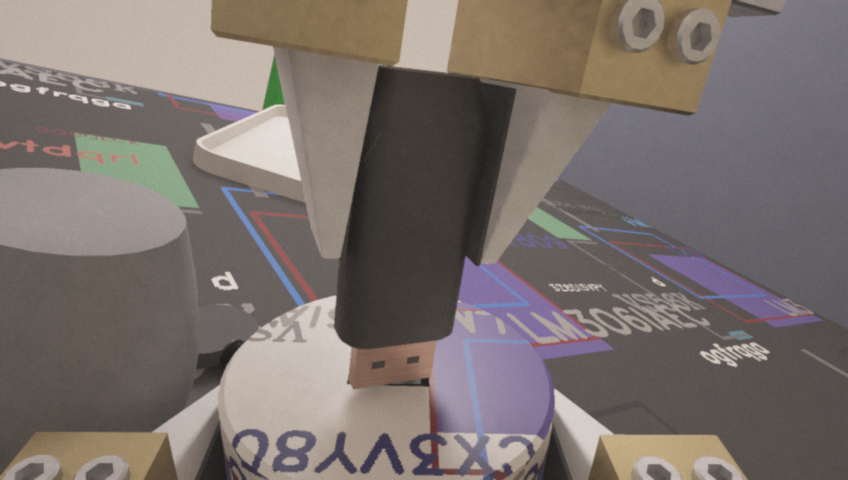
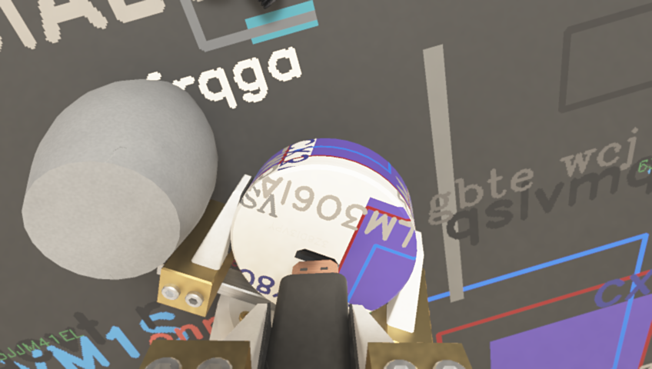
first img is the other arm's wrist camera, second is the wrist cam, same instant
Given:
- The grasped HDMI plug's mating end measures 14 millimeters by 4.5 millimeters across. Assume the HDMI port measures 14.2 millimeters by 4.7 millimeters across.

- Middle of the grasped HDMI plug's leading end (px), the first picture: (388, 376)
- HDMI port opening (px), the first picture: (388, 377)
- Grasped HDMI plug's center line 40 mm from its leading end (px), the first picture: (418, 143)
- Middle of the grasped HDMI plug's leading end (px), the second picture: (315, 266)
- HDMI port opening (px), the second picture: (317, 259)
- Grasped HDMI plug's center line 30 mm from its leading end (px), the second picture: (309, 342)
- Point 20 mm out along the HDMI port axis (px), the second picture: (307, 305)
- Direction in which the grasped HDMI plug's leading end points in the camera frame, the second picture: [0.02, -0.45, 0.89]
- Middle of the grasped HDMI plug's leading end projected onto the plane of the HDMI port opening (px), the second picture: (315, 263)
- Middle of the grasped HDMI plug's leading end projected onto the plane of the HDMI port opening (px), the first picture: (388, 383)
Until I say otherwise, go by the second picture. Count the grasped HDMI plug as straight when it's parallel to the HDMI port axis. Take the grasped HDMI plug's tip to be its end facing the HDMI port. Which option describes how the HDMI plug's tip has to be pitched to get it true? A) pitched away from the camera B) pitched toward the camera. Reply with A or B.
B
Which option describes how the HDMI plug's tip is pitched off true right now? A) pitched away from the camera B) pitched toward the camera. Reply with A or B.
A
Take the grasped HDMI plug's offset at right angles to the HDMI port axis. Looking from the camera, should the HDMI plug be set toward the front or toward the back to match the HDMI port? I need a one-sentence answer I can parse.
It should be set toward the front.
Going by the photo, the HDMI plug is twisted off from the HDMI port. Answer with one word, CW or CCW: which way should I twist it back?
CW
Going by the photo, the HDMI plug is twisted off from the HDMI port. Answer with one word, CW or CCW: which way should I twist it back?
CW
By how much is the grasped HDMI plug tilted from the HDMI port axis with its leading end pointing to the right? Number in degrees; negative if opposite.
-5
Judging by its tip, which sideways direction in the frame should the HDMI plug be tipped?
Right
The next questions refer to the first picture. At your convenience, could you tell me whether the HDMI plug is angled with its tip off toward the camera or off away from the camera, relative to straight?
Toward
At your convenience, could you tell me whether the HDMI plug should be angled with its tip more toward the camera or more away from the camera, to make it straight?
Away
